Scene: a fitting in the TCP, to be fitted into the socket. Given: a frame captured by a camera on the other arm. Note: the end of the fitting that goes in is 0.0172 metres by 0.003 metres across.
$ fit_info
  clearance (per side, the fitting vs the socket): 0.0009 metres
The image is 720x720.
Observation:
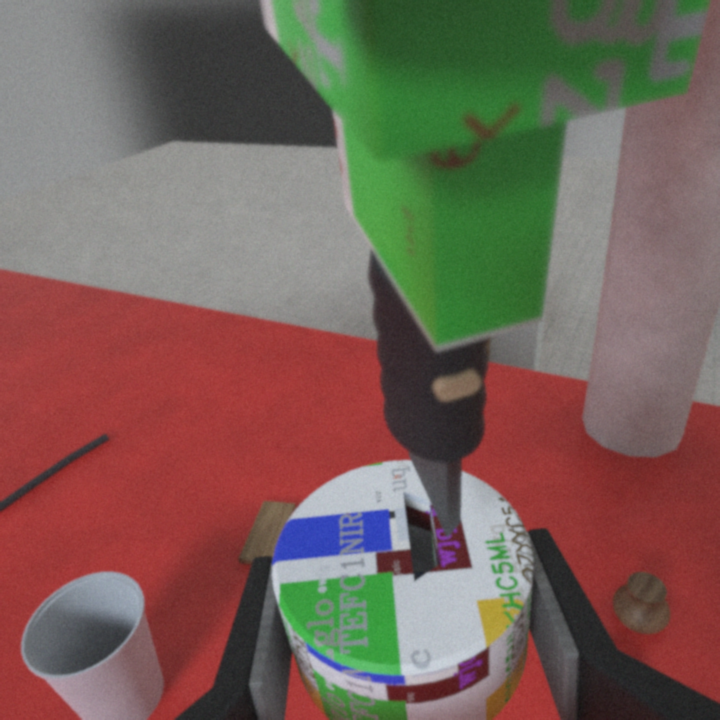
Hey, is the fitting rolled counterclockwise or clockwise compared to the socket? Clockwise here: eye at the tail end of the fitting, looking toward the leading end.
Counterclockwise
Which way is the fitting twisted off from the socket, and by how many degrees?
Counterclockwise, 14°
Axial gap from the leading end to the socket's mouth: 12.1 mm
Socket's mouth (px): (421, 531)
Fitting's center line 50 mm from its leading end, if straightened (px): (415, 184)
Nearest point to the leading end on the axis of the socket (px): (417, 481)
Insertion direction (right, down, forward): [0.11, 0.84, 0.53]
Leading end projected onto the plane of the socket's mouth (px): (438, 543)
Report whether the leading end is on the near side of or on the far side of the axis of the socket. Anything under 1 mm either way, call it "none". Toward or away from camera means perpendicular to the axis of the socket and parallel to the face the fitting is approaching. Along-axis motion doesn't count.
Near side
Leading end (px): (435, 493)
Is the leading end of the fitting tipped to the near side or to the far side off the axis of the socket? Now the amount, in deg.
Far side, 9 deg
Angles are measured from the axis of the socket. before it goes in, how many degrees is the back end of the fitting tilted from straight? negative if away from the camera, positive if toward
+9°
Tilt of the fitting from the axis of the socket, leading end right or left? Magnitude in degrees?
Left, 1 deg
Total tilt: 9 deg
